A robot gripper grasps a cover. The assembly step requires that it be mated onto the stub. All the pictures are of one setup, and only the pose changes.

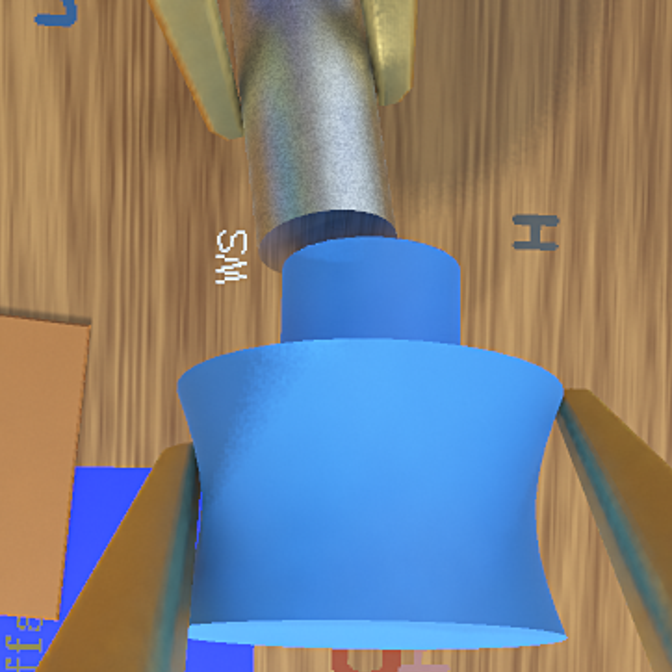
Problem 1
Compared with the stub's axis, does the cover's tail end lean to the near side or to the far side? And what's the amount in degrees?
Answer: 6° to the far side

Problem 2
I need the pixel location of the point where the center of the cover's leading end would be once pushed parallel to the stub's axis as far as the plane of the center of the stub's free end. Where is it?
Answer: (367,240)

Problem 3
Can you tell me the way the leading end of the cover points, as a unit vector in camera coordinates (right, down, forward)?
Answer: [0.02, -0.98, 0.18]

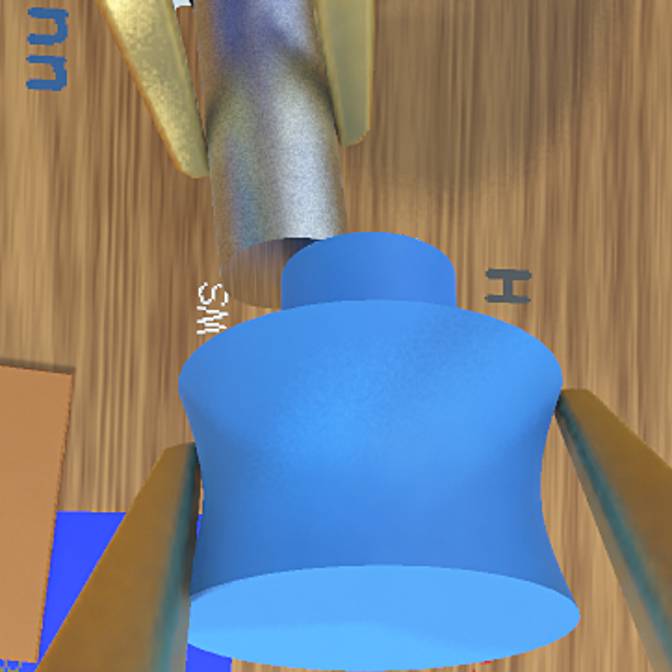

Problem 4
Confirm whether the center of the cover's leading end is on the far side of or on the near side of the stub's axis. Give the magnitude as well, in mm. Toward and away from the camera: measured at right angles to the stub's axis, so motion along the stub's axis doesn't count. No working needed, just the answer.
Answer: 3.5 mm to the near side

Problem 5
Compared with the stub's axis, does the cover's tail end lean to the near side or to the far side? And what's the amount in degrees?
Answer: 0°

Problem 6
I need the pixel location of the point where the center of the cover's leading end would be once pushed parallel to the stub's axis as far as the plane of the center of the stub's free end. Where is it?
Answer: (364,252)

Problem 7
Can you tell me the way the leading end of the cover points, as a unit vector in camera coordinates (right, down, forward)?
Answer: [-0.01, -0.94, 0.35]

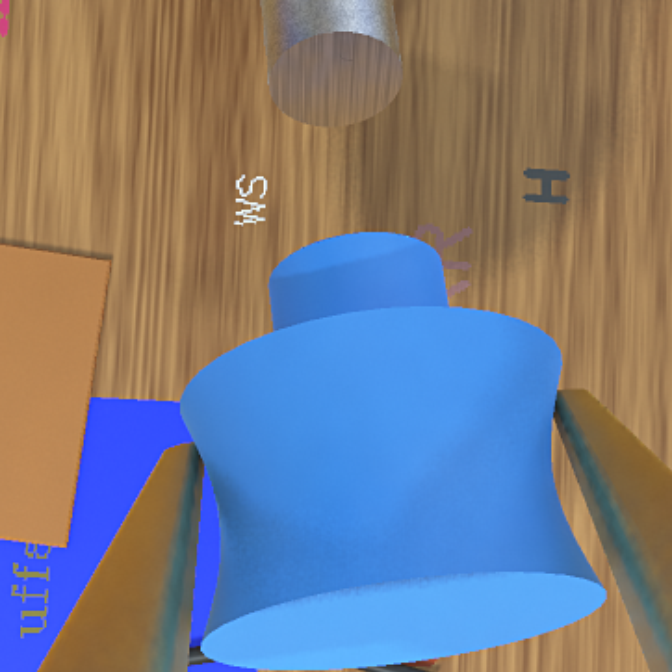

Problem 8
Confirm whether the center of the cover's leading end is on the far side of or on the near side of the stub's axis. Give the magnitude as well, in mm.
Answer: 7.3 mm to the far side

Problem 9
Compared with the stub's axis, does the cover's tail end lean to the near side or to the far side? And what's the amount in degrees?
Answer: 6° to the far side

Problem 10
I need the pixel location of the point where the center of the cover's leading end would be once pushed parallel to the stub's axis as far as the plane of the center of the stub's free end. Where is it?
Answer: (335,113)

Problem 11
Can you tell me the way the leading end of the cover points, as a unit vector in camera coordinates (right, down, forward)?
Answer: [-0.12, -0.95, 0.30]

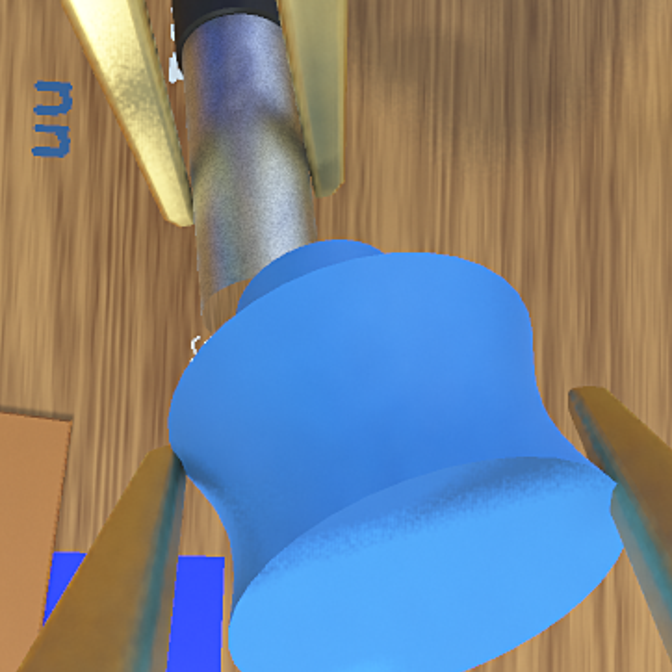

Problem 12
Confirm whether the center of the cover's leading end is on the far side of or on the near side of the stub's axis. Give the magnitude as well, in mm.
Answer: 12.9 mm to the near side

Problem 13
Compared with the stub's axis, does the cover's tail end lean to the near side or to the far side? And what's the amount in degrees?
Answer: 9° to the near side

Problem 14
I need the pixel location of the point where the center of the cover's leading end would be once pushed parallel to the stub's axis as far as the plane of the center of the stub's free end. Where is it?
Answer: (312,262)

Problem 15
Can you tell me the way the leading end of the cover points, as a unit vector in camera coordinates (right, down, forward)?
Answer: [-0.29, -0.79, 0.54]

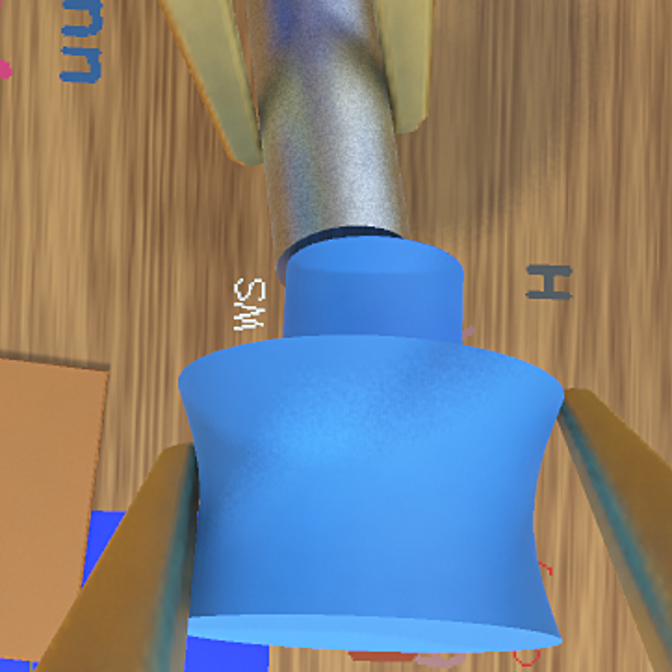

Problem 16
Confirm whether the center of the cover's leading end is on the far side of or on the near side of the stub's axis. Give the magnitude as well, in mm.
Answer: 2.4 mm to the near side

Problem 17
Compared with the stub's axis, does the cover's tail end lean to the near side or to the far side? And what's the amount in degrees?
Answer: 9° to the far side

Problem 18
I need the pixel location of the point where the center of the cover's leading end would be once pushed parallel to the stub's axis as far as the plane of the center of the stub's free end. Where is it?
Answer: (372,252)

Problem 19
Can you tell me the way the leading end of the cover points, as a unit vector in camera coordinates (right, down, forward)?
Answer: [0.04, -0.98, 0.19]

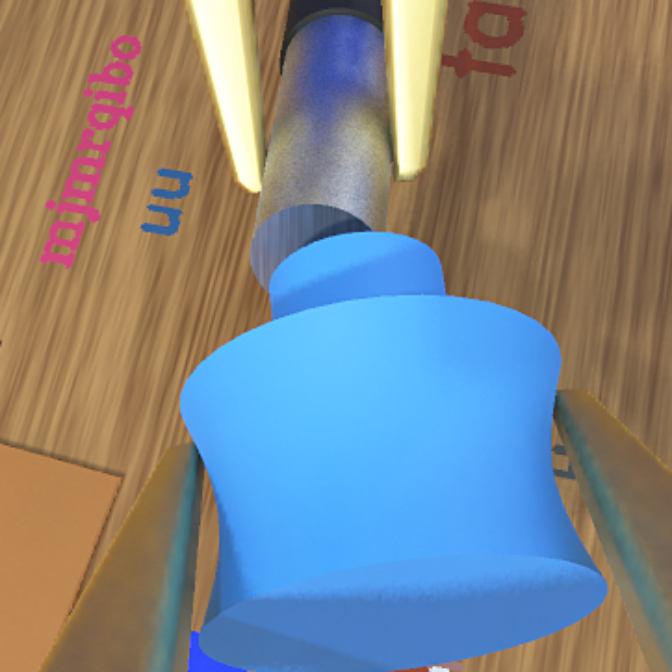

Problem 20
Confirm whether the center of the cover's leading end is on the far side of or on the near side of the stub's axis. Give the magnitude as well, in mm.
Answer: 1.3 mm to the near side

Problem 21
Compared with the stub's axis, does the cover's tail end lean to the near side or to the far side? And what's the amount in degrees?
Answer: 19° to the far side

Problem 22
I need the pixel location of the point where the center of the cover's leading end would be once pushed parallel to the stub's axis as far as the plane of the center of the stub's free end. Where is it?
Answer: (357,258)

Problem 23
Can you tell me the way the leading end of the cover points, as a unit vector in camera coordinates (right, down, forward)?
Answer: [-0.12, -0.93, 0.35]

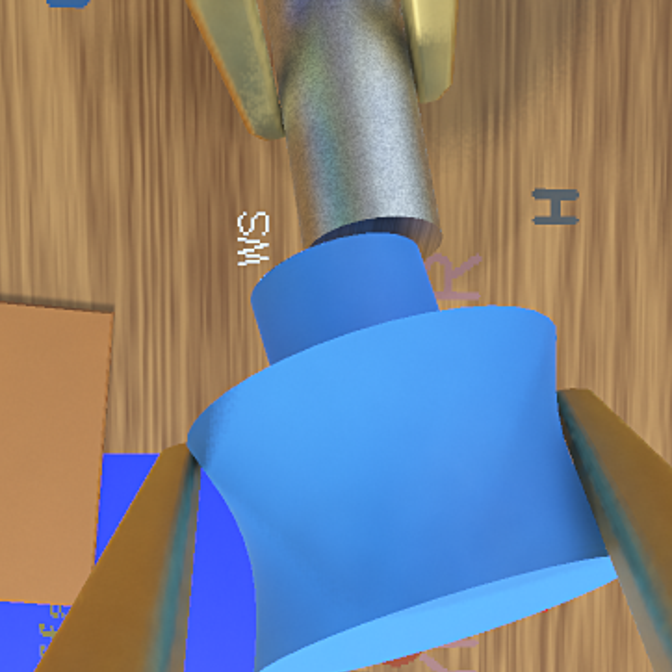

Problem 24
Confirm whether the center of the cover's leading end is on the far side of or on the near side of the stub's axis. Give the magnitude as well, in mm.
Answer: 0.1 mm to the far side

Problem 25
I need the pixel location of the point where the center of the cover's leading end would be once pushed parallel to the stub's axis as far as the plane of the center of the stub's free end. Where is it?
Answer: (331,256)

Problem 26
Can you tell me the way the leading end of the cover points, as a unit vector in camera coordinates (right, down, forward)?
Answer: [-0.29, -0.93, 0.23]

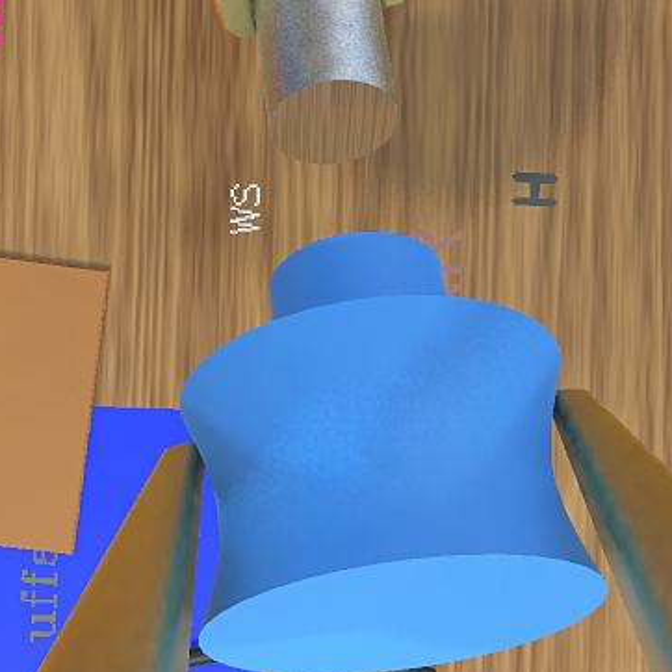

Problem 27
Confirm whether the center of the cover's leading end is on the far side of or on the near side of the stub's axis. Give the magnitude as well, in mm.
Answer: 0.0 mm

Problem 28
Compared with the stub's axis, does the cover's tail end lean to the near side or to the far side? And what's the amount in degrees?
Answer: 0°

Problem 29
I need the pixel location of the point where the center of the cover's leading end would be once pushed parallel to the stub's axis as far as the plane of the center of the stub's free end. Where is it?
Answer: (333,124)

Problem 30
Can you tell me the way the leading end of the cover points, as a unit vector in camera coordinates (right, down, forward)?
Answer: [-0.12, -0.93, 0.35]
